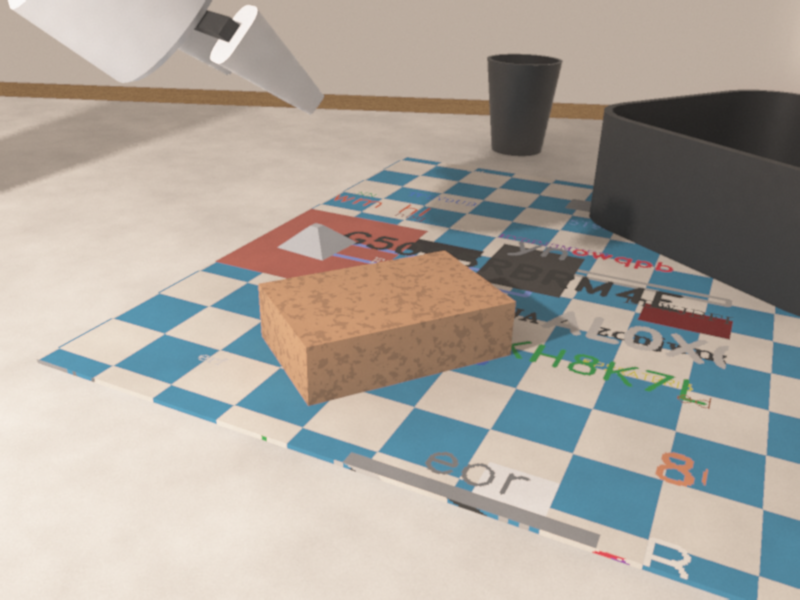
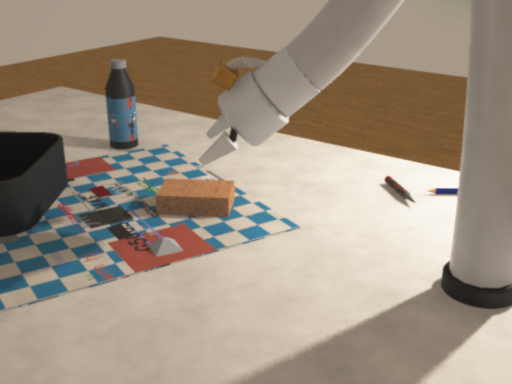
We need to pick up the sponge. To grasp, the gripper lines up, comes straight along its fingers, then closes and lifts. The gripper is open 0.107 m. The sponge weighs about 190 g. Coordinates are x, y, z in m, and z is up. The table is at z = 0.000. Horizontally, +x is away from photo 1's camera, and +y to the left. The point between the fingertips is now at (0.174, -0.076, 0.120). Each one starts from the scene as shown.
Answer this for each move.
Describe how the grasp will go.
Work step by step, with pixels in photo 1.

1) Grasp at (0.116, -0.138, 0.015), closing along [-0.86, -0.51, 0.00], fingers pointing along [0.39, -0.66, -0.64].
Open fingertips: (339, 282) and (446, 371)
Their height above the table: 0.015 m
Way in: clear.
The fingers overlap it by 0.030 m from their tips.
Width at the pads: 0.071 m
Once gripped, the pads press on it head-on.
Weight: about 190 g
Center of mass: (384, 319)
The pads can hold that.
Answer: It's held firmly, and lifts cleanly.

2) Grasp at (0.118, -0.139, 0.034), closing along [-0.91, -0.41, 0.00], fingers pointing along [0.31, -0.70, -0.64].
Open fingertips: (352, 248) and (438, 335)
Their height above the table: 0.034 m
Way in: clear.
The fingers overlap it by 0.001 m from their tips.
They meet a corner or a slope.
That's too steep for friction to hold.
Answer: It slips out as the fingers close.
